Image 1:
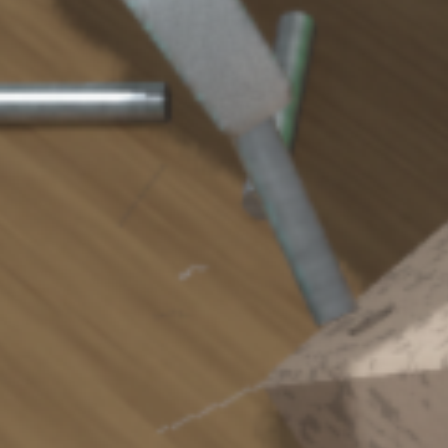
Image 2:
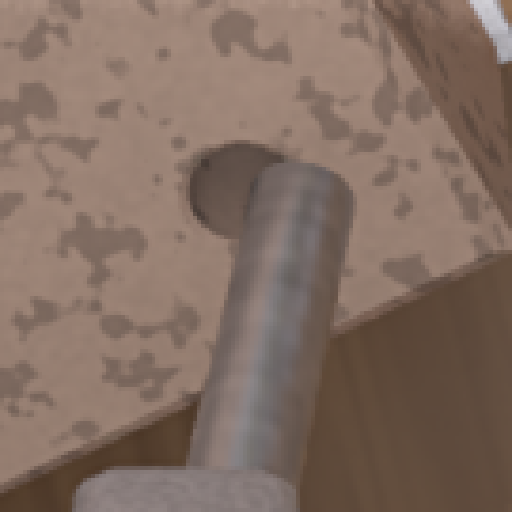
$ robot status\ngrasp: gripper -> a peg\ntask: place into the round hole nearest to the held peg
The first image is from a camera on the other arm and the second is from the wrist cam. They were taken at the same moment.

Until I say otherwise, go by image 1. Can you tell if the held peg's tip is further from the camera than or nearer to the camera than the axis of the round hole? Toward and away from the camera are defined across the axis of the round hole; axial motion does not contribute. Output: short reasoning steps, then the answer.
Image 1: leading end at [337, 318], round hole at [370, 319]
Image 2: leading end at [302, 199], round hole at [242, 197]
Let g be the gap along the axis, d the offset away from image 1's camera, and s the offset to the right in image 1
s ≈ -2.8 mm
In image 1 it looks 1.8 mm out along the axis: 0.96 g + 0.26 d = 1.8
In image 2 it looks 0.0 mm out along the axis: 0.48 g + 0.88 d + 0.03 s = 0.0
Solving: g = 2.2 mm, d = -1.1 mm
So: nearer
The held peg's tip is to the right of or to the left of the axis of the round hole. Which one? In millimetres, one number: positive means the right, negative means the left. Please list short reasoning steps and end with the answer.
Leading end at [337, 318], round hole at [370, 319]
Gap along the axis ≈ 2.2 mm
Pushed straight in, it lands at [348, 335]
Its miss has a component of 27.0 px to the left
Scale that way ≈ 9.77 px/mm
Offset = 27.0 / 9.77 = 2.8 mm
So: -2.8
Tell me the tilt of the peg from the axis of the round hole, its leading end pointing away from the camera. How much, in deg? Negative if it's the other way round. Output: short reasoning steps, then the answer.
If it were straight, the peg would be seen about 75° from end-on
It's seen about 92° from end-on
Its back end leans 92 - 75 = 17° further from the camera, so its leading end points nearer to the camera
So: -17
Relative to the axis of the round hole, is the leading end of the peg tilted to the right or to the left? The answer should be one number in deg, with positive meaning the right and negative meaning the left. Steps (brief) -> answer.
Leading end at [337, 318]
20 mm back along its center line: [255, 135]
If it were straight, that would be at [231, 151]
The difference has a component of 28.0 px to the right
At about 9.99 px/mm, that's 28.0 / 9.99 = 2.8 mm
Its back end leans asin(2.8 / 20) = 8° that way, so its leading end points to the left
So: -8
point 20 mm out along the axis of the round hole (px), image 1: [266, 153]
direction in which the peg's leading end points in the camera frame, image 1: [0.39, 0.91, 0.13]
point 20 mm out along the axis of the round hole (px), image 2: [230, 433]
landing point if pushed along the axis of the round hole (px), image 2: [303, 177]
